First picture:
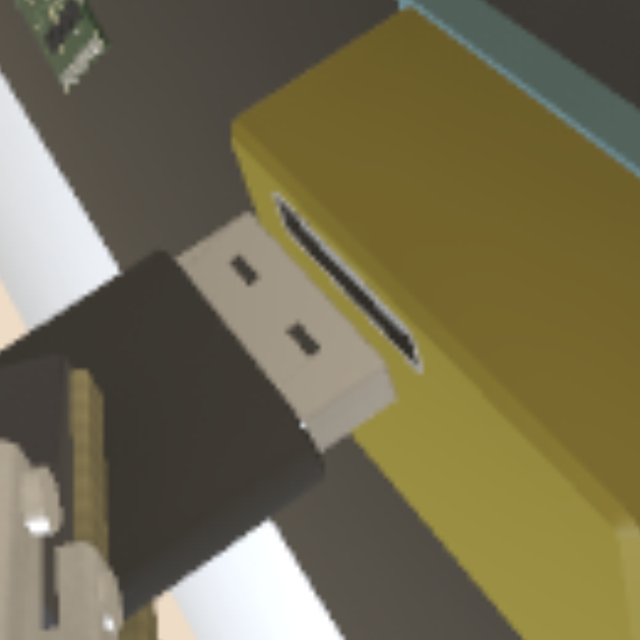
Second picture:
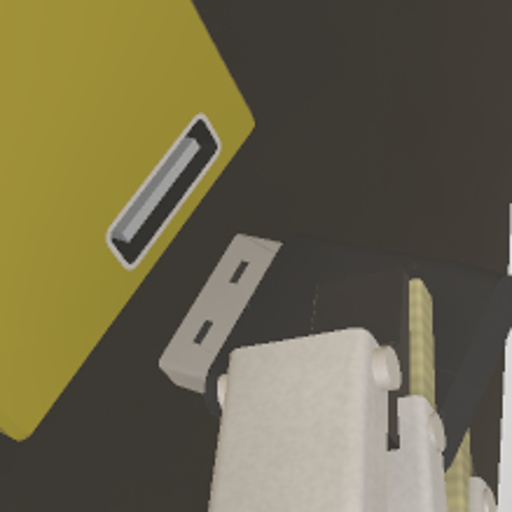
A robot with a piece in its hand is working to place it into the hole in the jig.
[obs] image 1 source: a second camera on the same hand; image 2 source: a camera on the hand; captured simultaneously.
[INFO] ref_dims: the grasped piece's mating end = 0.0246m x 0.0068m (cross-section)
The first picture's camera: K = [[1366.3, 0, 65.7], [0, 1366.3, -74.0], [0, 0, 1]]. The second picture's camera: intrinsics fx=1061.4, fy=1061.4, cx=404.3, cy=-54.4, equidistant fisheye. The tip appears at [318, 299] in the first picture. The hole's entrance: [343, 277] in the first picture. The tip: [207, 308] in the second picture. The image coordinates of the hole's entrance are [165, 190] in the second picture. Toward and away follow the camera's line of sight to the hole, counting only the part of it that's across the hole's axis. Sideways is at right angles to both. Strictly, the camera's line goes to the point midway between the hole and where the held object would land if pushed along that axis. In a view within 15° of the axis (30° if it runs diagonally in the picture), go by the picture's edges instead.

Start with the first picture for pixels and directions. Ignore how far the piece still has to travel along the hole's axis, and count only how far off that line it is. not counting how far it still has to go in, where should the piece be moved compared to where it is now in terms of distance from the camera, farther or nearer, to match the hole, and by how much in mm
farther, 17.0 mm
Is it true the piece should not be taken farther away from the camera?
No
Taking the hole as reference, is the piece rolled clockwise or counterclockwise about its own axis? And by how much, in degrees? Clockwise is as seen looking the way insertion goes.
3 degrees counterclockwise
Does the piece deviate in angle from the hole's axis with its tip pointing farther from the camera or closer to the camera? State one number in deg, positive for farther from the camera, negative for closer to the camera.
-1
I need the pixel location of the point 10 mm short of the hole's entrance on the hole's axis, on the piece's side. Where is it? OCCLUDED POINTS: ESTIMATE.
[272, 326]
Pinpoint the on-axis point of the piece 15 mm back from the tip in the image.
[195, 382]
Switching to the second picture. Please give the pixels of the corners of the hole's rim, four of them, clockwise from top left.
[200, 115], [219, 147], [130, 267], [107, 236]
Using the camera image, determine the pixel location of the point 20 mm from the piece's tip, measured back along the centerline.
[317, 337]
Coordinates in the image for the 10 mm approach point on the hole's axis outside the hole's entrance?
[215, 201]
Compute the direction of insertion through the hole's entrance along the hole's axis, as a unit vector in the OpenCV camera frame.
[-0.85, -0.02, 0.53]
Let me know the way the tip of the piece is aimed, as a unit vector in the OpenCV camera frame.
[-0.86, -0.01, 0.52]
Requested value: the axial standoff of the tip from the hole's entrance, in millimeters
7.5
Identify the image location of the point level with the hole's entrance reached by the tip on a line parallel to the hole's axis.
[171, 296]
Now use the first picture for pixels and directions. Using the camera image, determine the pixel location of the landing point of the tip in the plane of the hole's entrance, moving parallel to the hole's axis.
[377, 258]
